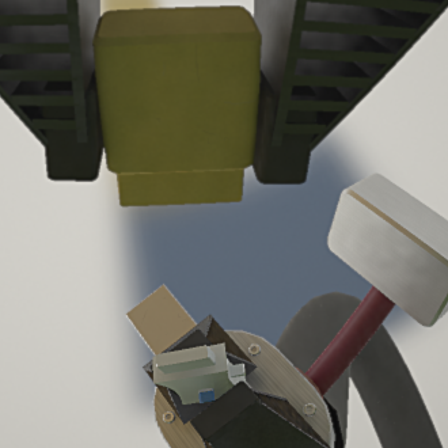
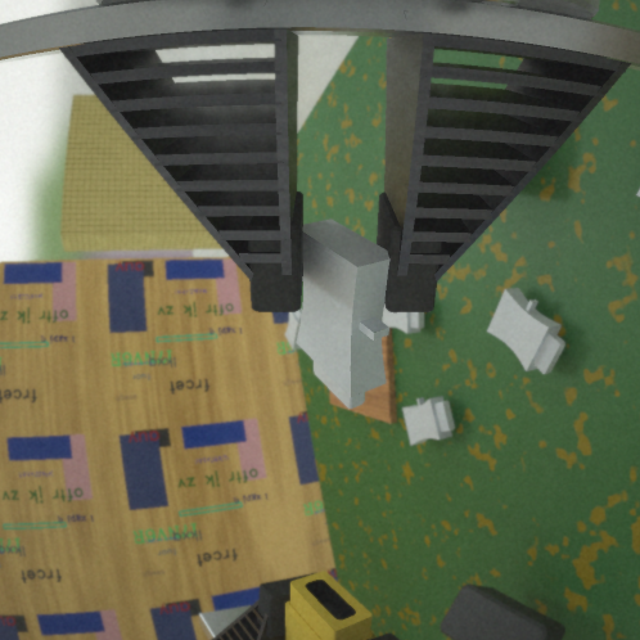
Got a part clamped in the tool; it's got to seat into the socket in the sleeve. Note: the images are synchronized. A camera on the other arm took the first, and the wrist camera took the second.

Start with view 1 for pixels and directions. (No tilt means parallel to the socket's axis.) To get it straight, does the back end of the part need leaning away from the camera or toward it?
Toward the camera

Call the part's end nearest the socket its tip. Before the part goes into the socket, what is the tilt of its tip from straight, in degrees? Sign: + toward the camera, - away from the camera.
+13°

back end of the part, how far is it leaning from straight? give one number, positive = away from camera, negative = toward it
+13°

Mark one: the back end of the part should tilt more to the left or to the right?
left
